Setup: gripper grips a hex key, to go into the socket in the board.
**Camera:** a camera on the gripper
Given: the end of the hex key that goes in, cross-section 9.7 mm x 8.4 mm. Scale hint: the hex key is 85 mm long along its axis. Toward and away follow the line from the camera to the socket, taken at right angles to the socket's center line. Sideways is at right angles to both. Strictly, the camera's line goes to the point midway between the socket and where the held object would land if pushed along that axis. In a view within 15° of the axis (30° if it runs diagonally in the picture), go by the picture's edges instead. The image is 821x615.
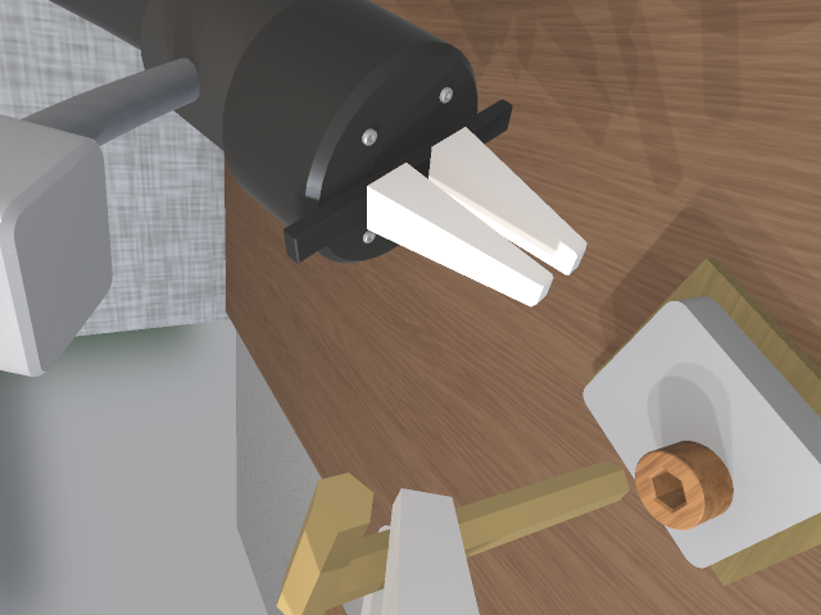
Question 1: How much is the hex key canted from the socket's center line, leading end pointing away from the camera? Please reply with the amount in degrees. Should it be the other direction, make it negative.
2

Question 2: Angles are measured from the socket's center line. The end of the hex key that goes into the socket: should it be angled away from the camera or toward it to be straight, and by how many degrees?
Toward the camera, 2°

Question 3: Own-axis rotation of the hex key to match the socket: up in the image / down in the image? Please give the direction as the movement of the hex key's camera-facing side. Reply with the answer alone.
down

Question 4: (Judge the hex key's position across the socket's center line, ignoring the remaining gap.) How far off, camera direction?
5.0 mm too close to the camera.

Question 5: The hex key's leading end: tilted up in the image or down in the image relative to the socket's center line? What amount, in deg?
0°

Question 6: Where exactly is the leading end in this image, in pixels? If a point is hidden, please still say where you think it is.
(614, 479)

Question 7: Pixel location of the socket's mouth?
(666, 490)

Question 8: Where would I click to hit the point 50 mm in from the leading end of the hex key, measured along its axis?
(448, 537)

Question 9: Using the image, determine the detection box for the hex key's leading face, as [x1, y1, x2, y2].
[602, 463, 628, 496]

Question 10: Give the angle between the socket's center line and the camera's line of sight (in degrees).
42°

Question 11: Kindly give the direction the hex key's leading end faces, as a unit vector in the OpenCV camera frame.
[0.86, -0.08, 0.51]

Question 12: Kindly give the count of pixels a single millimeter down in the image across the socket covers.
4.2

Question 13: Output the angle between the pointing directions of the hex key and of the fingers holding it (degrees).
64°

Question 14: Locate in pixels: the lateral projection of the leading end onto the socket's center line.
(614, 511)

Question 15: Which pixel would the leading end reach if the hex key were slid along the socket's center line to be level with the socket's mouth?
(668, 460)

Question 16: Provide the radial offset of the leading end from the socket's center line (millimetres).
8.2 mm
